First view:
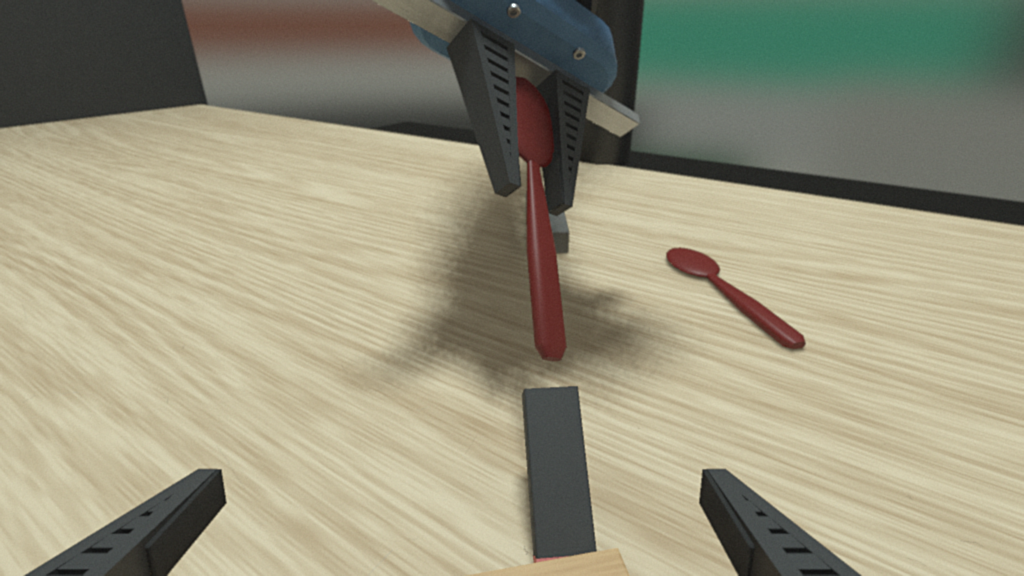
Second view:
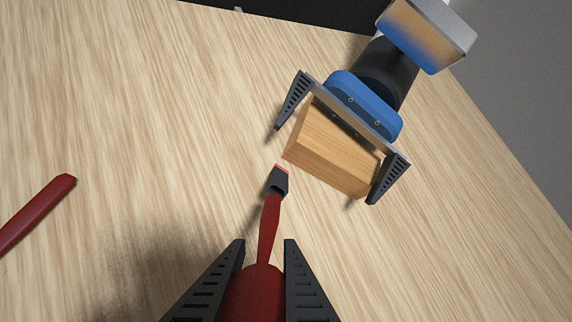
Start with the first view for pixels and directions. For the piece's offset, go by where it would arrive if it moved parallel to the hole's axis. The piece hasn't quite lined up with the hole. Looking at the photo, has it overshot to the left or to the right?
It has overshot to the right.
